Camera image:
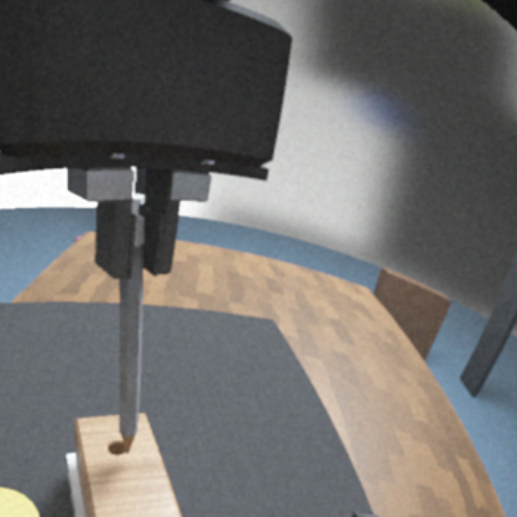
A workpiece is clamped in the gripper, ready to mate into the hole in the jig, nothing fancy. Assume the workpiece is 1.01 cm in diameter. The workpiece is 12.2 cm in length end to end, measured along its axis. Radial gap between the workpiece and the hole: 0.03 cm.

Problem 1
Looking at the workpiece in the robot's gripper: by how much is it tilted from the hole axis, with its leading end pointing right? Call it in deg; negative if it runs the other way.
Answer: 3
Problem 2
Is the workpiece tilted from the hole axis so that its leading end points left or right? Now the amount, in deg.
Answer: Right, 3 degrees
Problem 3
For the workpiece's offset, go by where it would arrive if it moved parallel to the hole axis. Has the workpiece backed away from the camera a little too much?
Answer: No
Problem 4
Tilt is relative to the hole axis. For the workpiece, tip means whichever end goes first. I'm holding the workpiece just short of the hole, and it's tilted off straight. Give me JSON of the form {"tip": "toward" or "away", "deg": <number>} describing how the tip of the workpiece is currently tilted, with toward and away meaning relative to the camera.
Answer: {"tip": "toward", "deg": 5}
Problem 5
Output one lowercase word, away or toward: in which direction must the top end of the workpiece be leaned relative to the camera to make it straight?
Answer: toward
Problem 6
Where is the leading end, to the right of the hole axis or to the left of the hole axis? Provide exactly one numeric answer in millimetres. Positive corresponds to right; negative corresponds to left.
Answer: 6
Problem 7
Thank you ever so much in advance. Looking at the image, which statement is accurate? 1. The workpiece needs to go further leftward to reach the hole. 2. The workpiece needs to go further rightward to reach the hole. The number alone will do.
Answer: 1
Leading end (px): (127,453)
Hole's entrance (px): (117,447)
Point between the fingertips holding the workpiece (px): (132,270)
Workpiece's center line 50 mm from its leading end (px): (130,371)
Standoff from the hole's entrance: 4 mm
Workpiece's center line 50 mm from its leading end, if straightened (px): (134,376)
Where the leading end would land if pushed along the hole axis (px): (127,458)
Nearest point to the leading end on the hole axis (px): (117,442)
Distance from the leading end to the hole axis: 10 mm
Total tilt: 5 degrees
